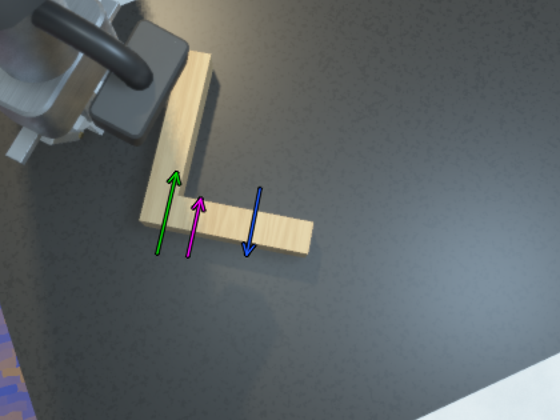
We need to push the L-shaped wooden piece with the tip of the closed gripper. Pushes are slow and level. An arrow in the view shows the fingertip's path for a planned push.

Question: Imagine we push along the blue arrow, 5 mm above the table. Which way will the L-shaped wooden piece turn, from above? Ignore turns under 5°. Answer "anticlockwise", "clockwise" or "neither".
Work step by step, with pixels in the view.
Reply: The push goes from (260, 188) to (246, 254).
In the view, it goes mostly down.
The center of mass is at (204, 175).
The push's line passes right of the center of mass.
Pushing down, right of the center of mass, turns it clockwise.
Answer: clockwise
